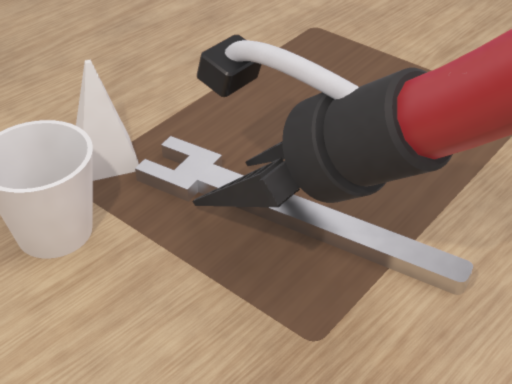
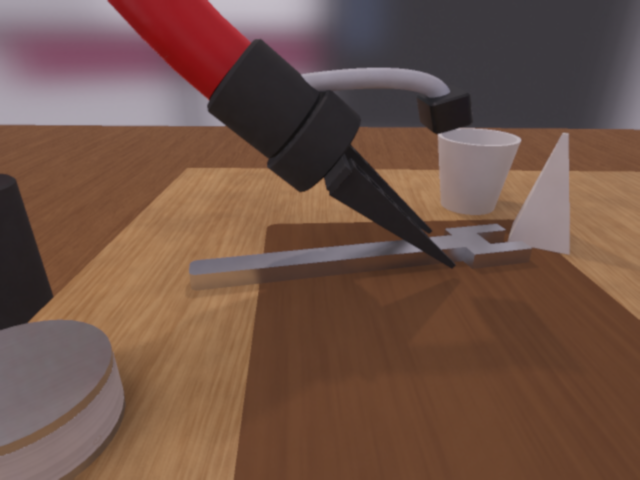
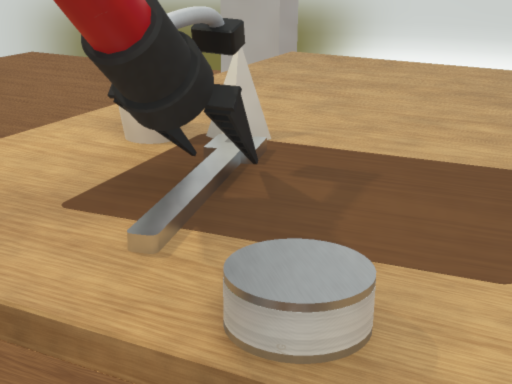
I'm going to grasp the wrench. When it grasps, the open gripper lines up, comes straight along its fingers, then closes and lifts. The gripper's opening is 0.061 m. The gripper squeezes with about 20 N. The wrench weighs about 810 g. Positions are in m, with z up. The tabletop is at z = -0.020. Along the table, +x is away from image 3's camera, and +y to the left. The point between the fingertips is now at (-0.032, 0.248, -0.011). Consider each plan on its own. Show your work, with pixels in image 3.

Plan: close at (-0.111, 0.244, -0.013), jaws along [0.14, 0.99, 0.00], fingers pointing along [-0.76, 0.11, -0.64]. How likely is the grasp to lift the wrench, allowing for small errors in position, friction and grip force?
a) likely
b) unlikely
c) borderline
Open fingertips: (190, 184) and (260, 188)
Their height above the table: 0.007 m
Way in: a finger hits the wrench at (190, 173).
Answer: b

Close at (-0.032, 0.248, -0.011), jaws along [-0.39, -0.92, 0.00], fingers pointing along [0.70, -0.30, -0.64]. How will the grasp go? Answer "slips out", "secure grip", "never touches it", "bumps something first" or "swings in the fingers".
Open fingertips: (196, 154) and (253, 162)
Their height above the table: 0.009 m
Way in: clear.
The fingers overlap it by 0.010 m from their tips.
Width at the pads: 0.025 m
Once gripped, the pads press on it about 15° from head-on.
Weight: about 810 g
Center of mass: (206, 178)
That's more twist than the pads can resist.
Answer: swings in the fingers
